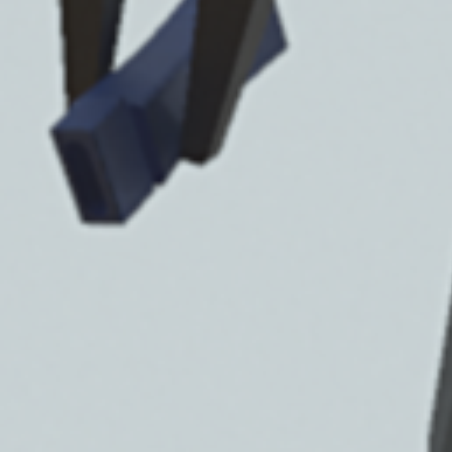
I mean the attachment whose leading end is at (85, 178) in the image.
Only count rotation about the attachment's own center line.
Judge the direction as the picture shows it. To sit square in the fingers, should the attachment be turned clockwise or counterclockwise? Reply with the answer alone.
Clockwise
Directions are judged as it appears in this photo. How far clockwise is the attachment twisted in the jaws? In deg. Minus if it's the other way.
-19
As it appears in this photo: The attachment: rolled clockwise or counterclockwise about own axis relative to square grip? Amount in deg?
19 degrees counterclockwise
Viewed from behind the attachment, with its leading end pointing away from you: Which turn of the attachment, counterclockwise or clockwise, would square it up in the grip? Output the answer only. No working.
Counterclockwise
